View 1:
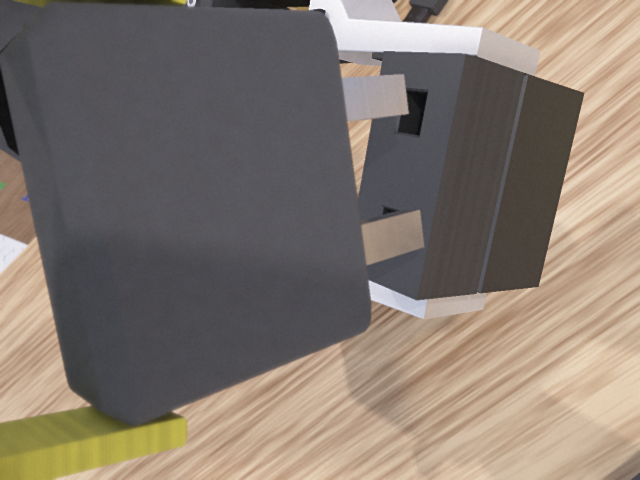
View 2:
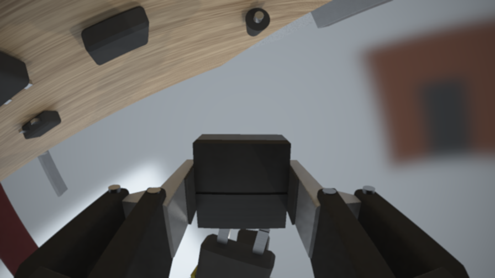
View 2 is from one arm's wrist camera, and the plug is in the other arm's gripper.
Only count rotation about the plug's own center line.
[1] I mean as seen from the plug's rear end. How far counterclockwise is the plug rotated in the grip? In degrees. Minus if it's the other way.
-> -1
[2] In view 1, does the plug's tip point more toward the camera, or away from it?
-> Away
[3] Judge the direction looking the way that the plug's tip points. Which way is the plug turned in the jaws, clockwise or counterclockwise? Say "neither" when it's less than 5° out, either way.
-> neither
